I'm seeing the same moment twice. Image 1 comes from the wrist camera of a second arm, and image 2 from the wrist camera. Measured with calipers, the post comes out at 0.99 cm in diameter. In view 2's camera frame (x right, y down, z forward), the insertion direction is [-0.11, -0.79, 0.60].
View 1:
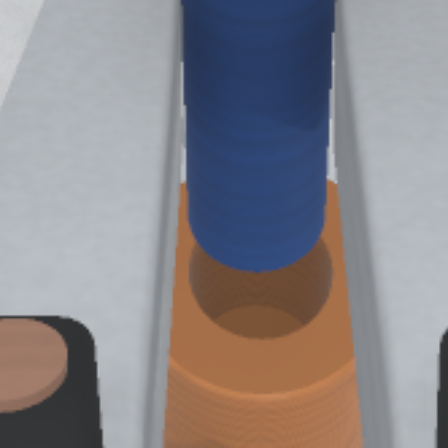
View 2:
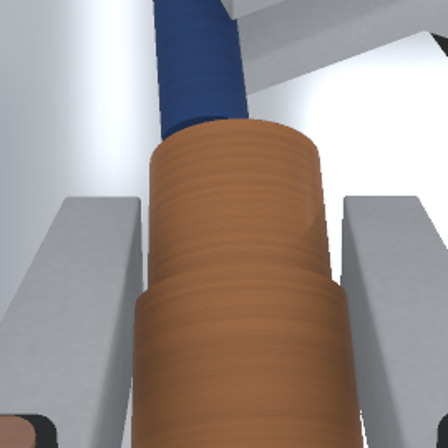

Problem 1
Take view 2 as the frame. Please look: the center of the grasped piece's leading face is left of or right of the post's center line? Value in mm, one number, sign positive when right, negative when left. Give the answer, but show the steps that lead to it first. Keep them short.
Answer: Leading end at (234, 161), post at (206, 138)
Gap along the axis ≈ 2.9 mm
Pushed straight on, it lands at (232, 137)
Its miss has a component of 25.6 px right
Scale that way ≈ 9.09 px/mm
Offset = 25.6 / 9.09 = 2.8 mm
So: 2.8
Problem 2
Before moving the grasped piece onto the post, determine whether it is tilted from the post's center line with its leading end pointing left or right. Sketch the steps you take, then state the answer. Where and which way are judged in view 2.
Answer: Leading end at (234, 161)
20 mm back along its center line: (242, 346)
If it were straight, that would be at (255, 346)
The difference has a component of 12.5 px left
At about 10.42 px/mm, that's 12.5 / 10.42 = 1.2 mm
Its rear end leans asin(1.2 / 20) = 3° that way, so its leading end points right
So: right
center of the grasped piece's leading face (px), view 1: (260, 269)
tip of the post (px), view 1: (256, 210)
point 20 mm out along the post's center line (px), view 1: (255, 369)
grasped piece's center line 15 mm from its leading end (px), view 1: (256, 377)
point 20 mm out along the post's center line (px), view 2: (223, 319)
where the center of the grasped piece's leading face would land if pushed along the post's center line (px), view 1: (261, 245)
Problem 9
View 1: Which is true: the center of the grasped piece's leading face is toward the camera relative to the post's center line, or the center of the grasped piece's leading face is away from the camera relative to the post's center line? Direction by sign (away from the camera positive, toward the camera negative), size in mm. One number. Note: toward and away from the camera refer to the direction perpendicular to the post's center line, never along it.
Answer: -2.8
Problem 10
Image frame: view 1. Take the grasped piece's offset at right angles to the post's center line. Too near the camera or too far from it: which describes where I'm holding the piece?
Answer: Too near the camera.
